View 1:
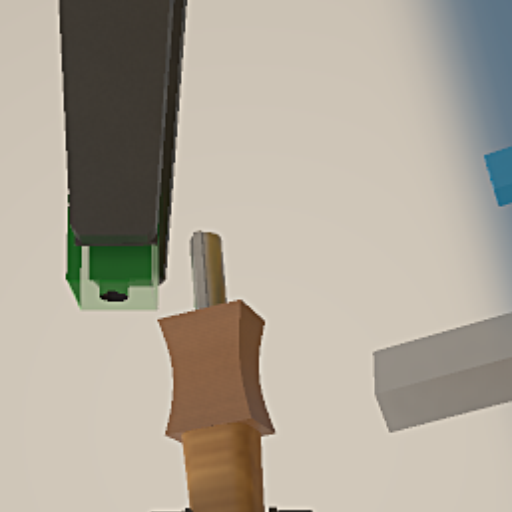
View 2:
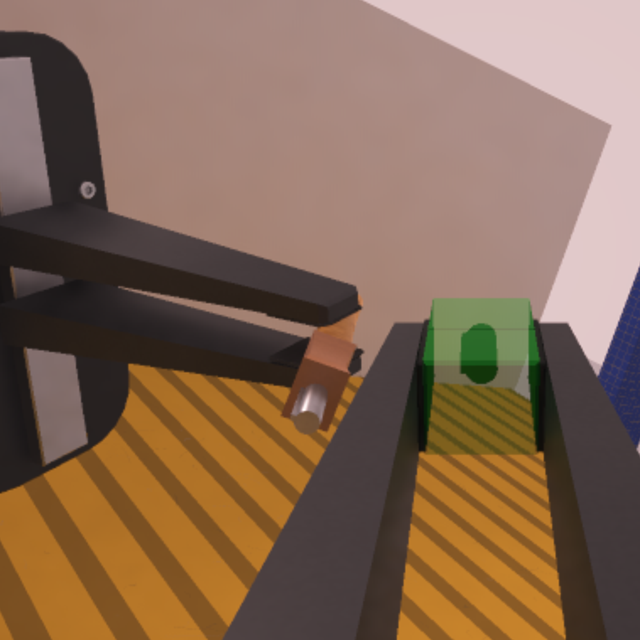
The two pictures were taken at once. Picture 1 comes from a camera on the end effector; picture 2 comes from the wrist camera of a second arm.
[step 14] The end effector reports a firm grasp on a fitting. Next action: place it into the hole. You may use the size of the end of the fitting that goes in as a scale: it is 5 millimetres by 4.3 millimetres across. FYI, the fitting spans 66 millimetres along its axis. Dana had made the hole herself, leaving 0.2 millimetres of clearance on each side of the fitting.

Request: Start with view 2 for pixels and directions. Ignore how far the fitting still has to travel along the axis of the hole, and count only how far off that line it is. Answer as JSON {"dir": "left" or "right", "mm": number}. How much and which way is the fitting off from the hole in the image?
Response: {"dir": "left", "mm": 23.5}
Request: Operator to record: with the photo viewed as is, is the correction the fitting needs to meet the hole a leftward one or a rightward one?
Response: Rightward
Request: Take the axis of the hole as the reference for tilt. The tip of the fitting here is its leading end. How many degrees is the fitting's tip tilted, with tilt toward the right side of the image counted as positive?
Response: 3.2°
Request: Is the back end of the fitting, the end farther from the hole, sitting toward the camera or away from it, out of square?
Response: Away from it
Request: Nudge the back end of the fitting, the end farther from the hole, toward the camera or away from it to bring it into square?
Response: Toward the camera
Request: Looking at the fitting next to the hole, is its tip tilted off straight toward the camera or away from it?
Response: Its tip is tilted off toward the camera.
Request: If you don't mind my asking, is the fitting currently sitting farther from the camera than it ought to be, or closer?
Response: farther
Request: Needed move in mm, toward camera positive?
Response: 21.7 mm
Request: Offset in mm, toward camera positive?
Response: -21.7 mm
